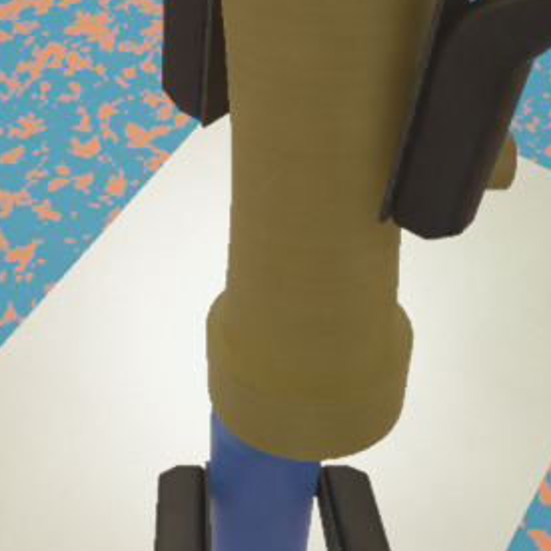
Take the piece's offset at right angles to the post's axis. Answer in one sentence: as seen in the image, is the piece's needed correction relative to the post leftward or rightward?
Its needed correction is leftward.

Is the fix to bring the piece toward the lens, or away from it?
Away from the lens, 3 mm.

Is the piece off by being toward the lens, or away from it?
Toward the lens, 3 mm.

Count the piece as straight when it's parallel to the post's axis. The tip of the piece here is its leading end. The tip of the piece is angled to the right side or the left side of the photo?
It is angled to the right side.
